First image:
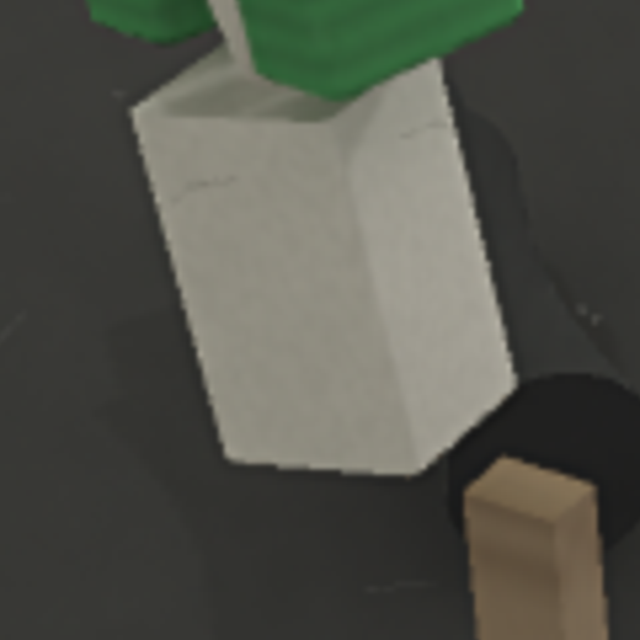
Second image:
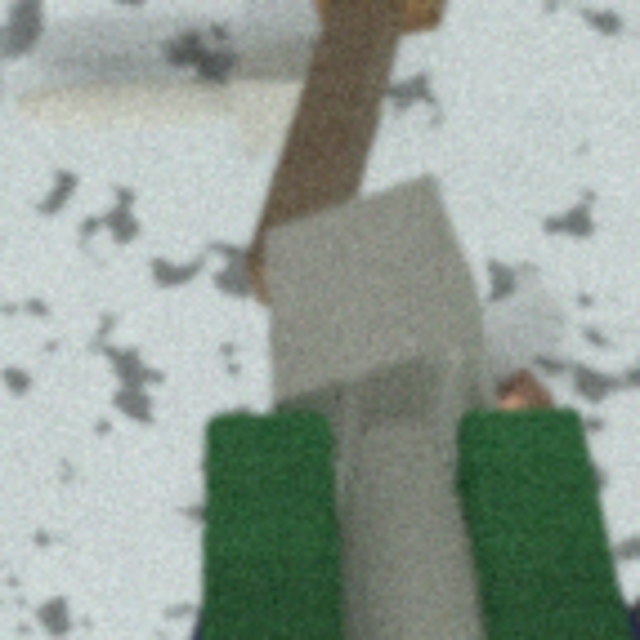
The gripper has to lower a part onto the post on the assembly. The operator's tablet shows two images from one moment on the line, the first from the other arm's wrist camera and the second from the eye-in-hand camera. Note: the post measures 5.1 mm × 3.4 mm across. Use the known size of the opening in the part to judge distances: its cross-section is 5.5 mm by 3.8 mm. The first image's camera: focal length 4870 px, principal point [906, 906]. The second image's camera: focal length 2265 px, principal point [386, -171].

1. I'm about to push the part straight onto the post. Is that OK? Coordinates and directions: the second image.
Not yet. Tilt the part's rear end 10.8° to the left and 3.3° away from the viewer, pivoting on its leading end. Twist it 3.7° clockwise, as seen from its rear end. Shift the part 4.8 mm to the left and 5.4 mm away from the viewer. Then slide it straight on.
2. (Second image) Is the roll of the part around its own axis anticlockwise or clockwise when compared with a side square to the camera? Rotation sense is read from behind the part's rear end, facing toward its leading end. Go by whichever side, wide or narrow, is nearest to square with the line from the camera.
Anticlockwise
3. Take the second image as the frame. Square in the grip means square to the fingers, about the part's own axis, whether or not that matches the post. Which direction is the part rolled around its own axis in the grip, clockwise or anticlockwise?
Anticlockwise
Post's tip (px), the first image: [528, 489]
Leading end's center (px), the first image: [372, 425]
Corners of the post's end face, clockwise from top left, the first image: [462, 492], [503, 456], [594, 485], [553, 522]
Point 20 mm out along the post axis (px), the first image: [491, 111]
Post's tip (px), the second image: [288, 280]
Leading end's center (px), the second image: [372, 257]
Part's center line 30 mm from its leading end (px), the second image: [407, 596]
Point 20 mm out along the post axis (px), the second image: [226, 486]
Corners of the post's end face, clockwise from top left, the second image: [242, 265], [317, 252], [333, 295], [258, 307]
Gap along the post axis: 2.8 mm
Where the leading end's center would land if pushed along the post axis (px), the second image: [378, 232]
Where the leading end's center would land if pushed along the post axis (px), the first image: [378, 475]
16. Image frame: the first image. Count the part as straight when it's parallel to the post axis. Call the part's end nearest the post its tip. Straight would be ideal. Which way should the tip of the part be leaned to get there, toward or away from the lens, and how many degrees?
Away from the lens, 8.9°
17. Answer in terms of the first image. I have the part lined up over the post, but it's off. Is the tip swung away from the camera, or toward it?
Toward the camera.
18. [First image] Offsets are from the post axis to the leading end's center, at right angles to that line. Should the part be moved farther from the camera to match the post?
No
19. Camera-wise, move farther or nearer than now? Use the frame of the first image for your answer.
Nearer
